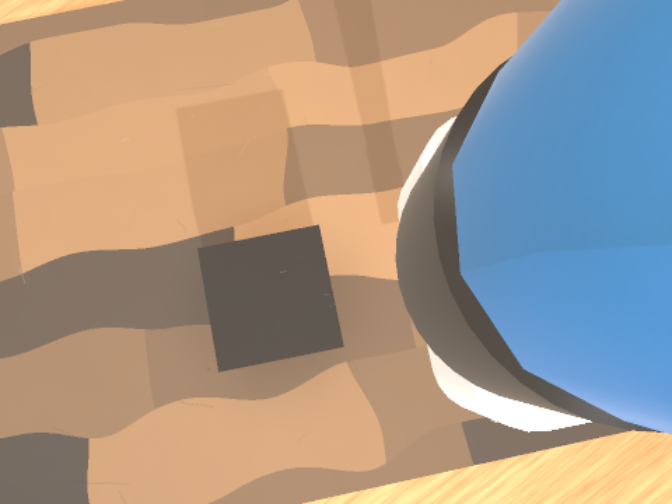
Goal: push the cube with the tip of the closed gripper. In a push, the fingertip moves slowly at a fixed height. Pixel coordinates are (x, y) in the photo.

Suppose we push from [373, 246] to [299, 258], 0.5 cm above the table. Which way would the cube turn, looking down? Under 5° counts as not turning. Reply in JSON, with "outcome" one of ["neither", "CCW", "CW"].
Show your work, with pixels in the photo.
In the photo, it goes mostly left.
The center of mass is at [274, 301]. Projected to the push's height, it's at [277, 305].
The push's line passes above the center of mass.
Pushing left, above the center of mass, turns it counterclockwise.
Answer: {"outcome": "CCW"}
